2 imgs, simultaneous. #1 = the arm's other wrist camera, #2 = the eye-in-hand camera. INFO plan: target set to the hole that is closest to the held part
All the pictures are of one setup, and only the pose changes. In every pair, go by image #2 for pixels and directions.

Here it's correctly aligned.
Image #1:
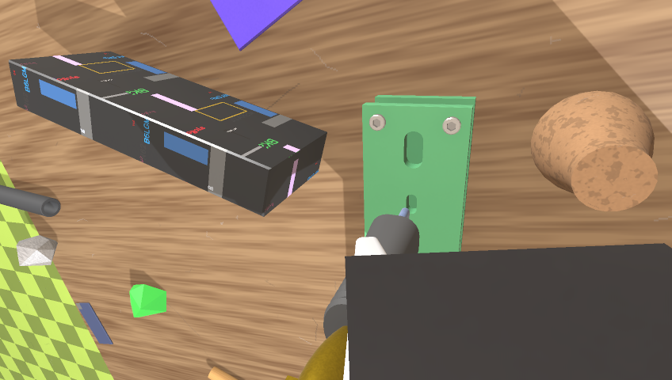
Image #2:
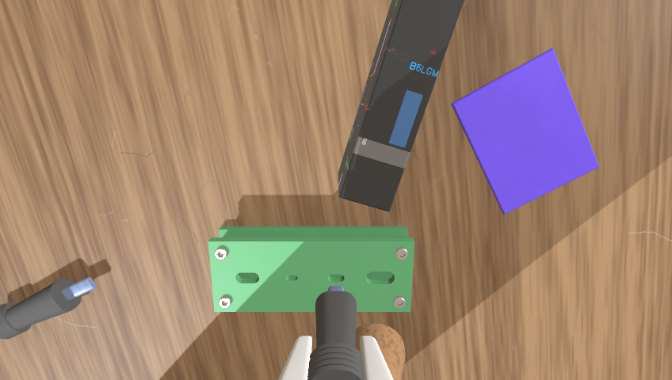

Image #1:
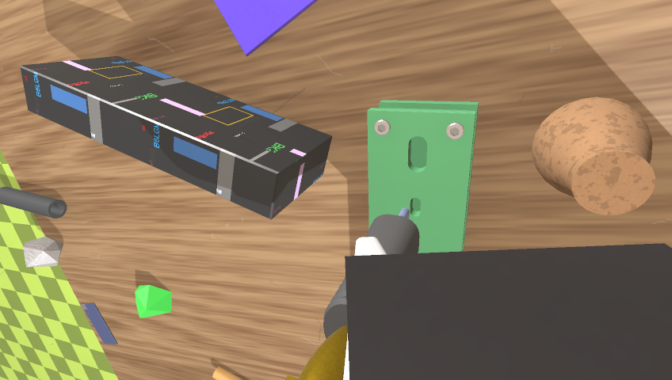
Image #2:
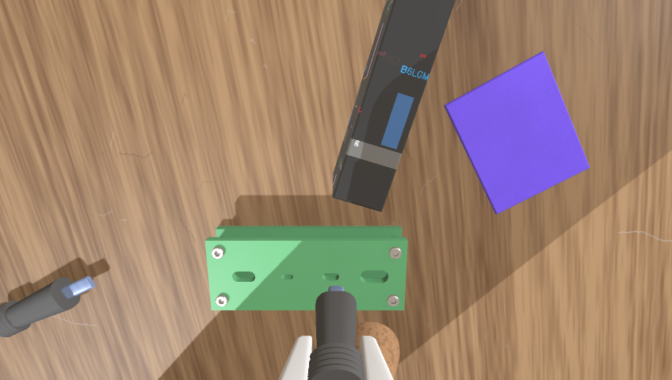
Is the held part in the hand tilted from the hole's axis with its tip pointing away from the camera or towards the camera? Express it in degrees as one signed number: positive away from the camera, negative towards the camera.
0
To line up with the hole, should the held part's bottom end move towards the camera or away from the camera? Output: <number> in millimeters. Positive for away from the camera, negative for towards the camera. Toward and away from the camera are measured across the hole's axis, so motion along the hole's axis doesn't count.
+0.9
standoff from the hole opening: 12.5 mm

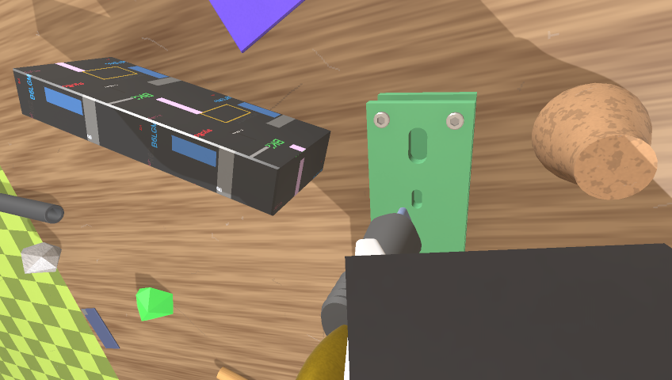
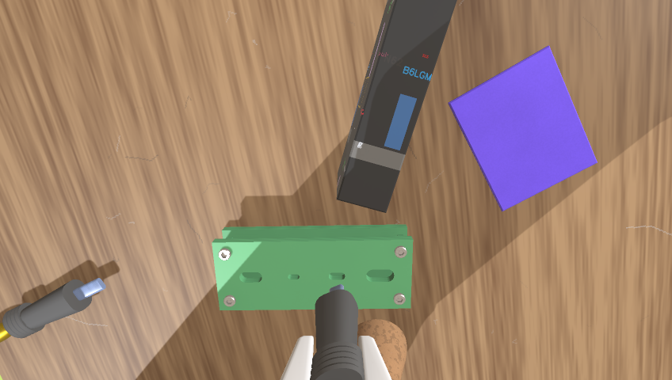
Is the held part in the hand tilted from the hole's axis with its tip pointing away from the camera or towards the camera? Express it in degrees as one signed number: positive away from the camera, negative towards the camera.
+1
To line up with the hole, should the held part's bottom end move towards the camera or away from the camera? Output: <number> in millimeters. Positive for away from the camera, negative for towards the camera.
+1.4
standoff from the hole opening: 13.5 mm

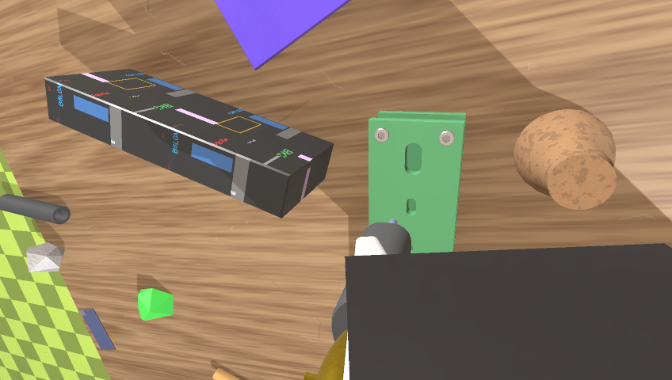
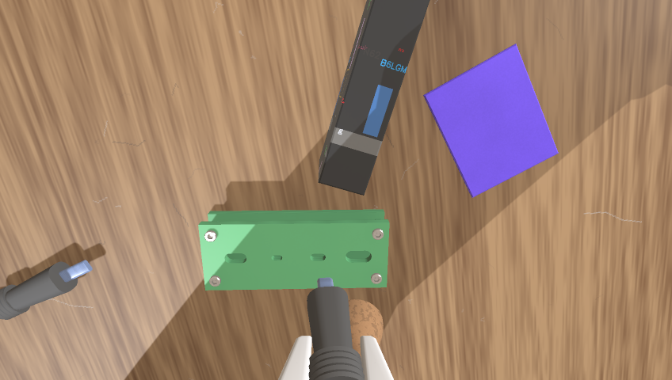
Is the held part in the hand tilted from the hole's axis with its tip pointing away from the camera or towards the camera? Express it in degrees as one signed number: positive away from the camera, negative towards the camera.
-4
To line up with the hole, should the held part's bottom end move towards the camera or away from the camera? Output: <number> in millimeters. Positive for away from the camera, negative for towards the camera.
+2.0
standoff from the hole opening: 25.6 mm

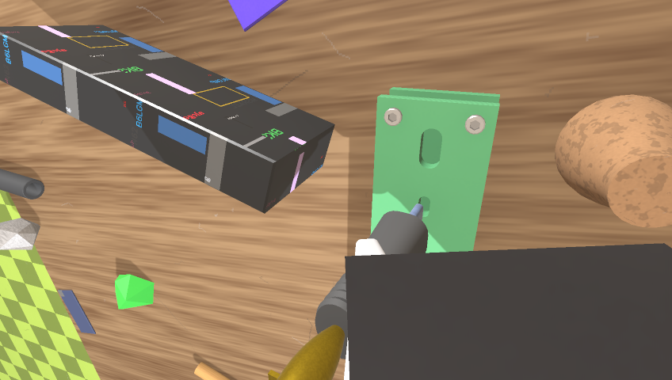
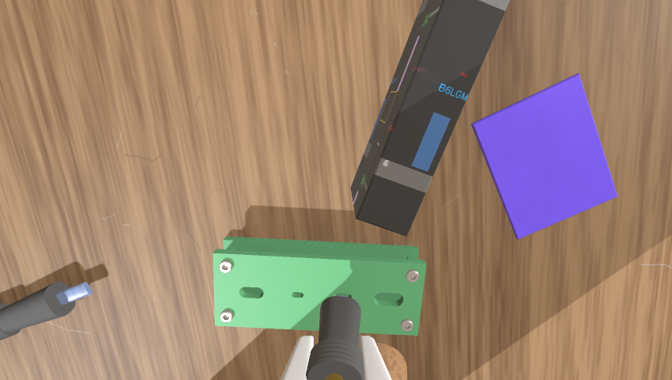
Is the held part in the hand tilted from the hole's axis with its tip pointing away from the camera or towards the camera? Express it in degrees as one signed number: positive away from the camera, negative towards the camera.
+7
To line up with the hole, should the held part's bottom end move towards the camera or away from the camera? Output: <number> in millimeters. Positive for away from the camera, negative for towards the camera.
+1.1
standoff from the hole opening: 3.0 mm

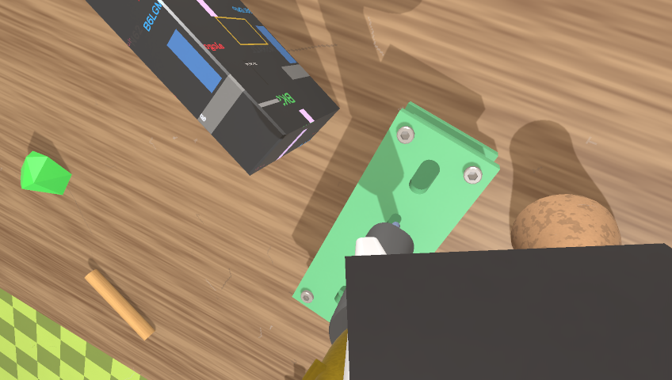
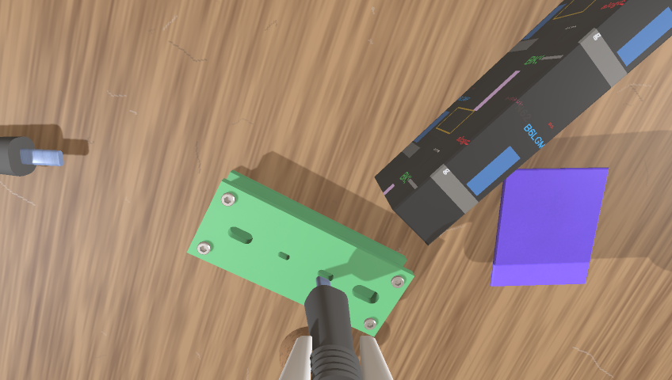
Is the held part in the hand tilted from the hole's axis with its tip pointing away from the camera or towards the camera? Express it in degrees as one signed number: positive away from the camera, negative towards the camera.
-4
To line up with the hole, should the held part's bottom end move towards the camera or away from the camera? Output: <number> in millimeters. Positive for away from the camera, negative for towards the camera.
-0.6
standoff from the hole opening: 3.1 mm
